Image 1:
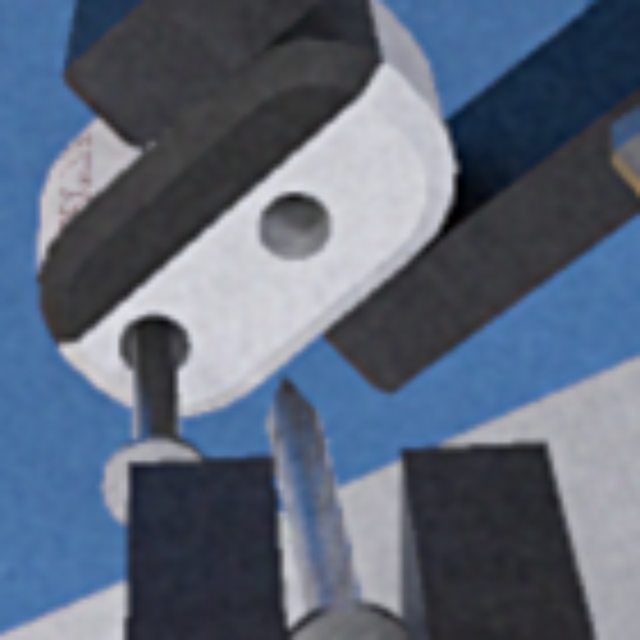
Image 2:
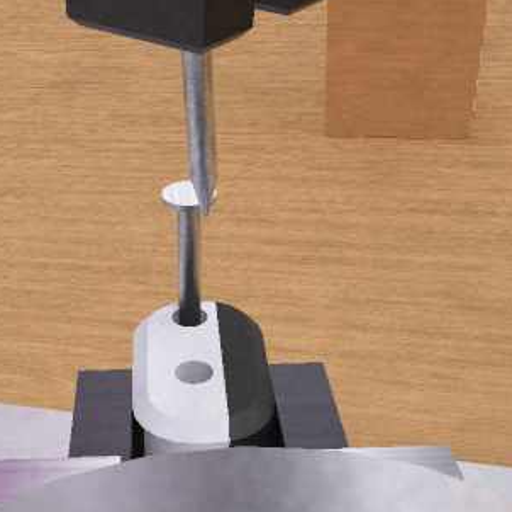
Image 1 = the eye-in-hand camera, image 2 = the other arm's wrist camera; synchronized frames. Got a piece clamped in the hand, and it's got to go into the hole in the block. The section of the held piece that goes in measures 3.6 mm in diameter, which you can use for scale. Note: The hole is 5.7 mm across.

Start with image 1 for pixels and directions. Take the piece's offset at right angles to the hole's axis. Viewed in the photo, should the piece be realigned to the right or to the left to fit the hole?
Right
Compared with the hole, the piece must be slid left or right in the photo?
Right
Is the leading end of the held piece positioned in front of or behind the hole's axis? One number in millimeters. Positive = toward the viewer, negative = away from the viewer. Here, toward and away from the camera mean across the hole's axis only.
+0.7
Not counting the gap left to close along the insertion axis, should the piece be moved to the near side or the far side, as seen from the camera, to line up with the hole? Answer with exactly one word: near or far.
far
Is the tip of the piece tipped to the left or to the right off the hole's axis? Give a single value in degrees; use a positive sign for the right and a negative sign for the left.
-3
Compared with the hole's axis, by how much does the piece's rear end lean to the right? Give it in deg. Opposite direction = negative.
+3
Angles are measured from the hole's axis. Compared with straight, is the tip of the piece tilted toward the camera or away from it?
The tip is tilted 2° toward the camera.
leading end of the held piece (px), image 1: (284, 380)
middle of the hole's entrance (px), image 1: (294, 227)
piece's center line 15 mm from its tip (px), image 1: (312, 504)
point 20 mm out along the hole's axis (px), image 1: (311, 356)
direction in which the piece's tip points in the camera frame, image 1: [-0.11, -0.64, 0.76]
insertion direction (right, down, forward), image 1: [-0.05, -0.62, 0.78]
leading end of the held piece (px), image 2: (206, 215)
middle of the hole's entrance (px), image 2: (193, 372)
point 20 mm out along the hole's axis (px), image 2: (193, 249)
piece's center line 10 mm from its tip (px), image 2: (201, 140)
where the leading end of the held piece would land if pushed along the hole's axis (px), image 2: (205, 366)
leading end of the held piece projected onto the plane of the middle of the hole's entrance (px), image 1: (266, 222)
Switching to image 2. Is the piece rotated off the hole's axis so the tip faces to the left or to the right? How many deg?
4° right
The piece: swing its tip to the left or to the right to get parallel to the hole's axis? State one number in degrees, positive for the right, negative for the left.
-4
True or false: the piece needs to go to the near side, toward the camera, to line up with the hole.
True
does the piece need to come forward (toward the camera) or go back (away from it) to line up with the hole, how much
forward, 1.4 mm
